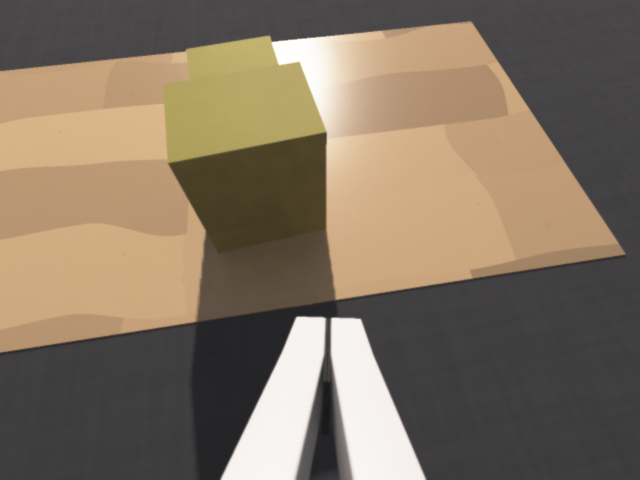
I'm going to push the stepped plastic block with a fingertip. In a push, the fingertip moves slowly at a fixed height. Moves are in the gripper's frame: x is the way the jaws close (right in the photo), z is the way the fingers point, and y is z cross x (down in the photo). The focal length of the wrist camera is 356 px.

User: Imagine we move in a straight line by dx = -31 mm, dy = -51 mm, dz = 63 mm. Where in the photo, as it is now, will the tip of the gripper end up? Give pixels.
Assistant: (257, 141)

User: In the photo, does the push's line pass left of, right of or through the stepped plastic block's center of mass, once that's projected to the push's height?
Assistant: Through it

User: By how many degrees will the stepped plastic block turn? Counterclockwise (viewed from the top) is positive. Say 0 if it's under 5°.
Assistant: 0

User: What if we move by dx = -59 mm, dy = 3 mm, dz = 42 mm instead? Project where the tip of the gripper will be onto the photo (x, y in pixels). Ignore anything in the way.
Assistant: (187, 279)

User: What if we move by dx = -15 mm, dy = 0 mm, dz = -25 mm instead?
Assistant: (260, 405)

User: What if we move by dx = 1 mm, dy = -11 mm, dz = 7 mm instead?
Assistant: (331, 298)
